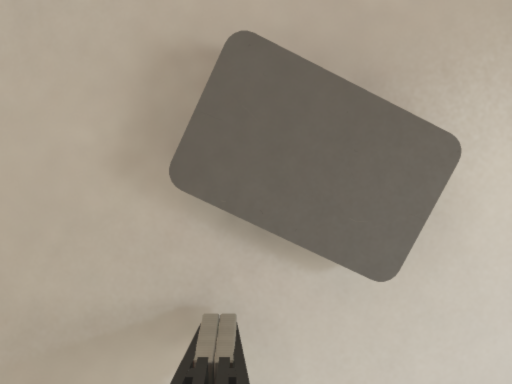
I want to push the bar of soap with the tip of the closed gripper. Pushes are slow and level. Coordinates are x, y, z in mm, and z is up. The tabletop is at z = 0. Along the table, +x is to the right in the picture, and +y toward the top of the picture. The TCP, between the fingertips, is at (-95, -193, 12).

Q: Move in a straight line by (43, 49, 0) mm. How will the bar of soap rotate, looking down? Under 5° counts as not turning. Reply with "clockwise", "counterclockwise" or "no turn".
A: counterclockwise

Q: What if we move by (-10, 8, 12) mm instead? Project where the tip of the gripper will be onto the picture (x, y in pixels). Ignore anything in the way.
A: (187, 330)
